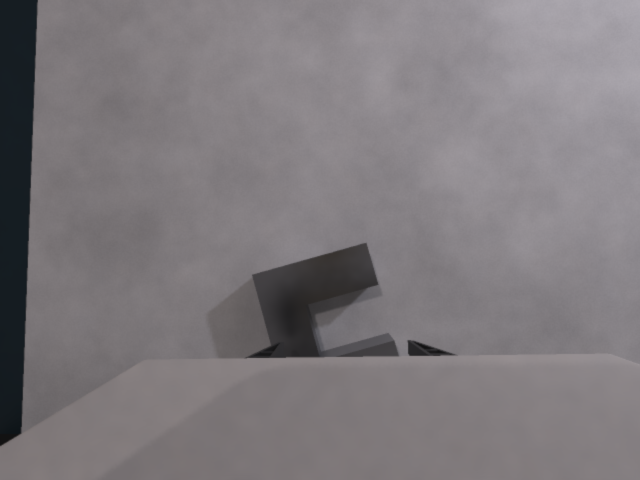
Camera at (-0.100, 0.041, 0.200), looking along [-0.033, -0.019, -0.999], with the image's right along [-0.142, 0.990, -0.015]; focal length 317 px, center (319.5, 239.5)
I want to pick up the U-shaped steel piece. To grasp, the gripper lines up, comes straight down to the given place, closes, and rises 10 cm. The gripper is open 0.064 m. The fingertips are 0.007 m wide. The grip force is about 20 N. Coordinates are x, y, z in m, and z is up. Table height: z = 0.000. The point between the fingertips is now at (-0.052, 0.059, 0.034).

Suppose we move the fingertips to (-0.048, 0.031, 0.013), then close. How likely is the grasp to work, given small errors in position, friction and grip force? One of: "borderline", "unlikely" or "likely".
borderline

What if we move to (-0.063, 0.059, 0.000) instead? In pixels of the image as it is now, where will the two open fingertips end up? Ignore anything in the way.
(293, 315) and (395, 313)

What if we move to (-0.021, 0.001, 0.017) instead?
(181, 378) and (292, 377)

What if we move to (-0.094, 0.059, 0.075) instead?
(285, 274) and (448, 272)

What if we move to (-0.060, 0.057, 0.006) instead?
(288, 320) and (394, 319)
